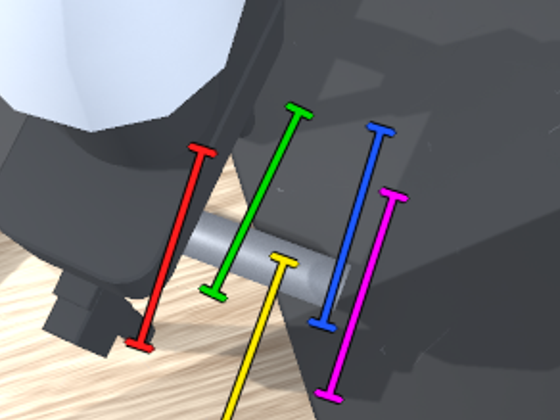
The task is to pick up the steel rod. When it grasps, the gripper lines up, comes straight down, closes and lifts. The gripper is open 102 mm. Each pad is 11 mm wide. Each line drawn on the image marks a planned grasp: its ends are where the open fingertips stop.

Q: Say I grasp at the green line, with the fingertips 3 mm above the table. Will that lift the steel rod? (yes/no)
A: yes
